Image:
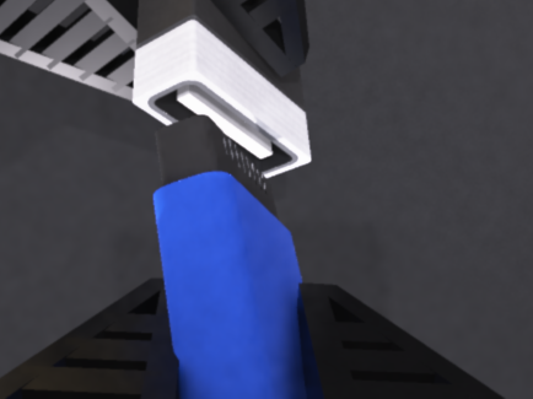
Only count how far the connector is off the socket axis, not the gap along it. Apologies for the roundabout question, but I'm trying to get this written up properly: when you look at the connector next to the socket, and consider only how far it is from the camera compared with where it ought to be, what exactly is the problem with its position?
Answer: It's too close to the camera
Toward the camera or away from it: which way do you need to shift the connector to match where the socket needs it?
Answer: Away
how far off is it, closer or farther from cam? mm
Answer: closer, 6 mm
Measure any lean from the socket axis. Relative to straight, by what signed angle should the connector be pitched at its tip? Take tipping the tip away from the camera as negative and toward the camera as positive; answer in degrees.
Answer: -5°
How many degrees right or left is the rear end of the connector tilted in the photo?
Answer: 8° right.
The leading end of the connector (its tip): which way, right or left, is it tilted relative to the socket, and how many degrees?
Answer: Left, 8°
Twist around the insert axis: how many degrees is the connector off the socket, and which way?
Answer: 15°, clockwise
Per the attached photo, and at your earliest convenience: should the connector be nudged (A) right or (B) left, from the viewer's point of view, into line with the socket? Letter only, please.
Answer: A
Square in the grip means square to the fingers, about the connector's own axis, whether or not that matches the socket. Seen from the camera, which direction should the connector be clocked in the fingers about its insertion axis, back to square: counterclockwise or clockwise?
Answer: clockwise
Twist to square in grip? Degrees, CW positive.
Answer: +22°
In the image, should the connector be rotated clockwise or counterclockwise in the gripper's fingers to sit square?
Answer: clockwise
